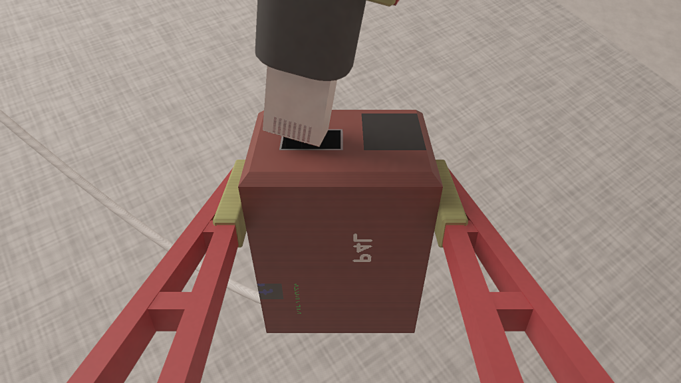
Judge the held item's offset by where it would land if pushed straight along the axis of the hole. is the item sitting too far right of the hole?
no
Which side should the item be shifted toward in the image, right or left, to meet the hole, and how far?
Right, 3.1 mm
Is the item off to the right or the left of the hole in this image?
The left
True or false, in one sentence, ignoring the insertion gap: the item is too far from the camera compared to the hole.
False, it is not too far from the camera.
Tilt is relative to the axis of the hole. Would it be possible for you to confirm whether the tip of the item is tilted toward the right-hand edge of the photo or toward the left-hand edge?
It is tilted toward the left-hand edge.
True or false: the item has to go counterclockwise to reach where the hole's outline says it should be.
True.
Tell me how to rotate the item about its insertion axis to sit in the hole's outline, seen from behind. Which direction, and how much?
Counterclockwise, 14 degrees
